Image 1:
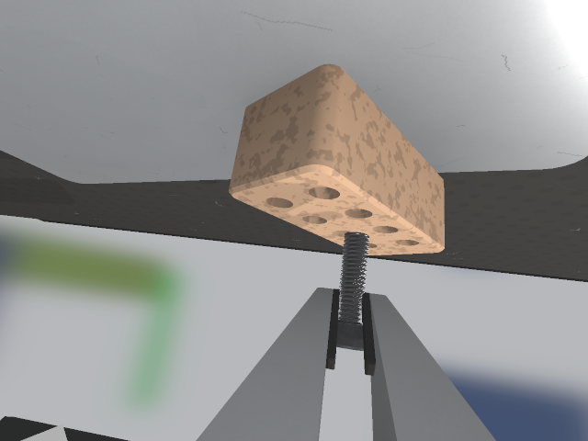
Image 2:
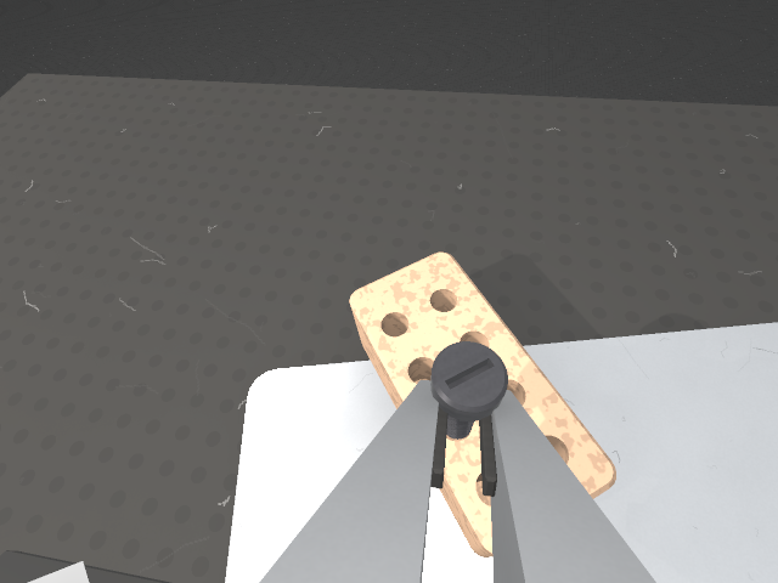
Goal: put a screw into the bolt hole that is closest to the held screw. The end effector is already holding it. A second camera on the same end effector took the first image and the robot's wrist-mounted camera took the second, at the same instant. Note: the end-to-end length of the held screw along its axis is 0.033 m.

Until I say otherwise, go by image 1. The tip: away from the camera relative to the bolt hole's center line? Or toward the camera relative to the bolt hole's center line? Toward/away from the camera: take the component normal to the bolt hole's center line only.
toward
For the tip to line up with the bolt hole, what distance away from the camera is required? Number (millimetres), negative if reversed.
2.2
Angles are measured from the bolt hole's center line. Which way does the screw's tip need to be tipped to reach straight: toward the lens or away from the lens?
Away from the lens, by 2°.
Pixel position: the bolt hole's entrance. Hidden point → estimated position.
[358, 213]
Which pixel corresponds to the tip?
[357, 235]
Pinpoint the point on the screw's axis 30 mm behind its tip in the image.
[347, 335]
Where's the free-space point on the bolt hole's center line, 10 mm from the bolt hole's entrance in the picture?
[356, 243]
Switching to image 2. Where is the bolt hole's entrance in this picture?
[455, 424]
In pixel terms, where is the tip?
[456, 424]
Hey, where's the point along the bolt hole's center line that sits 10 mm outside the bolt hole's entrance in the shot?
[457, 414]
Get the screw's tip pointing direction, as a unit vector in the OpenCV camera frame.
[0.05, 0.57, 0.82]
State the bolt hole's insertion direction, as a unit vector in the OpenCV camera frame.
[0.08, 0.54, 0.84]
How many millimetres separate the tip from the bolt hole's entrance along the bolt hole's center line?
7.9 mm
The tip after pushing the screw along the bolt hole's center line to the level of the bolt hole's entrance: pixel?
[454, 432]
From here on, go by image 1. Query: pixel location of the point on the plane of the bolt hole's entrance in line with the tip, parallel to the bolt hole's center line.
[358, 211]
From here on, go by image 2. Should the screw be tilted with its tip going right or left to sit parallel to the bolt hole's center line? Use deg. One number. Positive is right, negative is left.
1
